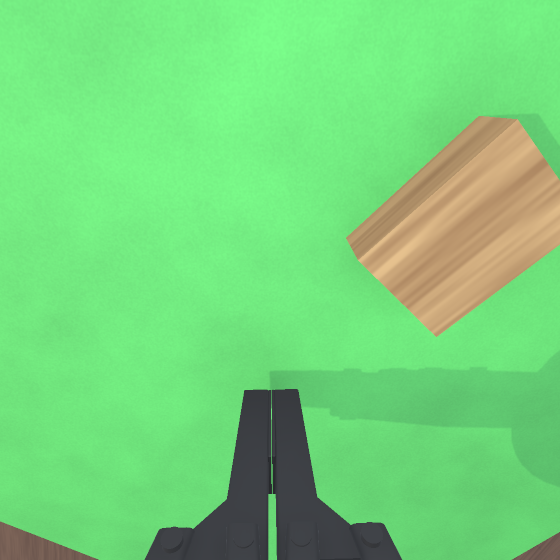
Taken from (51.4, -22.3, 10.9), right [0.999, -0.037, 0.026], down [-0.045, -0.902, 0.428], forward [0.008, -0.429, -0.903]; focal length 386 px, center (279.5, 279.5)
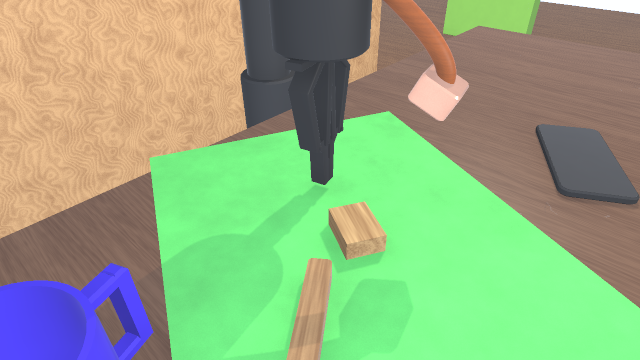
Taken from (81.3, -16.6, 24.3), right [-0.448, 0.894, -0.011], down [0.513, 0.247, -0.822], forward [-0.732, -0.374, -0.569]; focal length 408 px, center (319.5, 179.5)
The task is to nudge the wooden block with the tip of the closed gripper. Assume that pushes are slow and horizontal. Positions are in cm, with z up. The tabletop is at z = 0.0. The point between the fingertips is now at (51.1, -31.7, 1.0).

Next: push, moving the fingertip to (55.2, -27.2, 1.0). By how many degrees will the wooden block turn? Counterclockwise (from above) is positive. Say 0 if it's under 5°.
0

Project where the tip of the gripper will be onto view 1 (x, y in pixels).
(408, 279)
